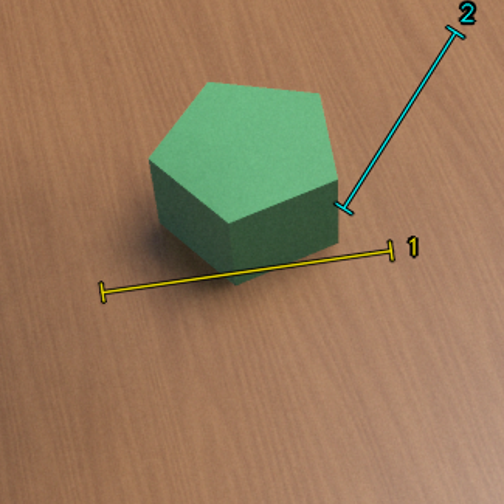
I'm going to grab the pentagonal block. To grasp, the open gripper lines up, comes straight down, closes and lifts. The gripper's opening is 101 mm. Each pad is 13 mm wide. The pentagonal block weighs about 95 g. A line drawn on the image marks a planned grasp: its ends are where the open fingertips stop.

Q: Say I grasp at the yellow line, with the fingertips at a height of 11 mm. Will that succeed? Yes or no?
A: No
